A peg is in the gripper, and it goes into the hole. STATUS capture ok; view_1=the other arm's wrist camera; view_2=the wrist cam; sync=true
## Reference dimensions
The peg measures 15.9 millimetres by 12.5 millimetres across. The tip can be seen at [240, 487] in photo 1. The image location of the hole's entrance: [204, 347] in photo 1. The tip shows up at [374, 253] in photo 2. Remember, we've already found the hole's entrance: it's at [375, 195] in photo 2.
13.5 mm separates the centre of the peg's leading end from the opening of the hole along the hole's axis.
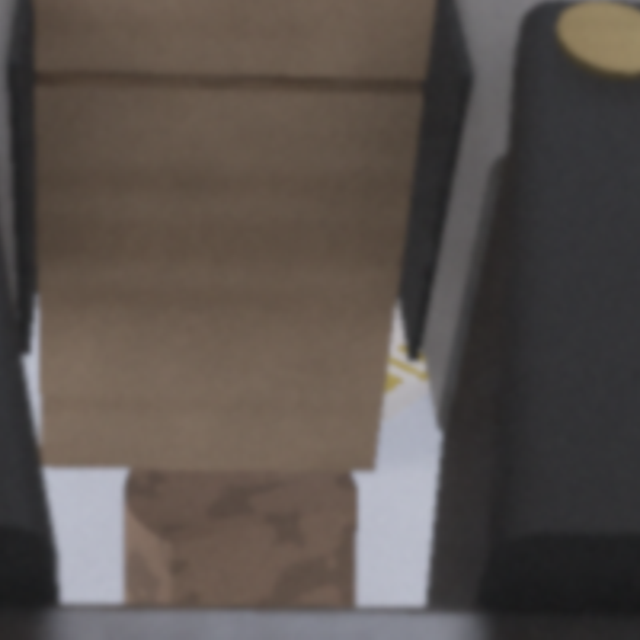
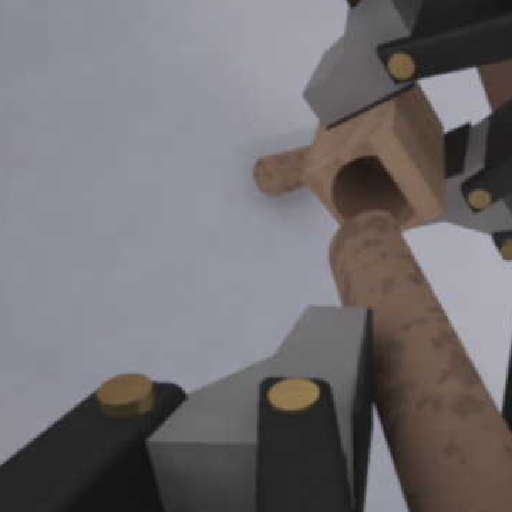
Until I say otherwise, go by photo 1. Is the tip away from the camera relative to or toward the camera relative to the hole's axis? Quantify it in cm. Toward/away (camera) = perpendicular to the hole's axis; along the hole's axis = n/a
0.13 cm away
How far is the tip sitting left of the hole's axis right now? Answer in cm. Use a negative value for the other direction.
-0.29
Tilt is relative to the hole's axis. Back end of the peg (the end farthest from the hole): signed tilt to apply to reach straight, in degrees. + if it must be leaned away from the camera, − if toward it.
18°
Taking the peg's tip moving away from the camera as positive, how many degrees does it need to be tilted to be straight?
-18°
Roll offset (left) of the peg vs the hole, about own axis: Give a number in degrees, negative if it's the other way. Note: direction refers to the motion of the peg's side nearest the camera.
-18
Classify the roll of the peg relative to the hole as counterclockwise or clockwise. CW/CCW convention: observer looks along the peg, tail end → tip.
Clockwise
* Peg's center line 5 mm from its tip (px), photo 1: [239, 555]
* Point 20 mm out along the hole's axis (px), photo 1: [193, 566]
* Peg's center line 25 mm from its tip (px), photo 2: [411, 336]
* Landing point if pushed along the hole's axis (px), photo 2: [379, 210]
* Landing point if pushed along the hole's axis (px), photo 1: [251, 335]
